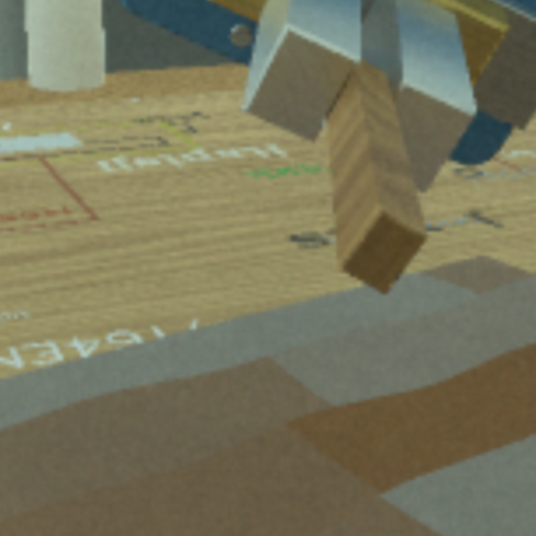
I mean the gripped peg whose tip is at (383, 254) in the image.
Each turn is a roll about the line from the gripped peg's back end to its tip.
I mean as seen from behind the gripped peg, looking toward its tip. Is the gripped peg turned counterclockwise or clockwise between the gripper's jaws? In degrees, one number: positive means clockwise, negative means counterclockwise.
-6
